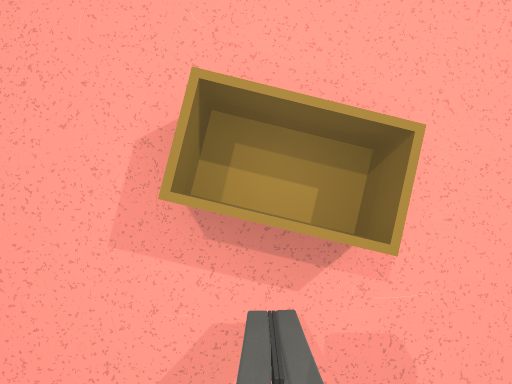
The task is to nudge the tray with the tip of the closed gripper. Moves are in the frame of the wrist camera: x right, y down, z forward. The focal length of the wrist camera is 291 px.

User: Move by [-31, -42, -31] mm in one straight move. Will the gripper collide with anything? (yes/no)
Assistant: no

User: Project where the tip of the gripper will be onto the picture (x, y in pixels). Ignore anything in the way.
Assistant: [191, 246]

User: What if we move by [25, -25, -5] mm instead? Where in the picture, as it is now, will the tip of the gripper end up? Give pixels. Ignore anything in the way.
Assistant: [326, 272]
